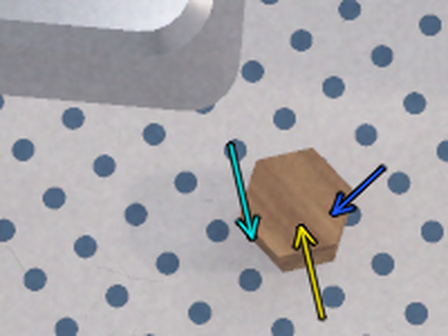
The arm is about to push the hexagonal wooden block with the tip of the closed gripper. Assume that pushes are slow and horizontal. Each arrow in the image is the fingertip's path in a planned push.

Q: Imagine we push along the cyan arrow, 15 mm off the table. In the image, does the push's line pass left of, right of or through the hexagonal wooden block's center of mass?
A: Left of it

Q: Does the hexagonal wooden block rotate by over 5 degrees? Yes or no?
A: Yes
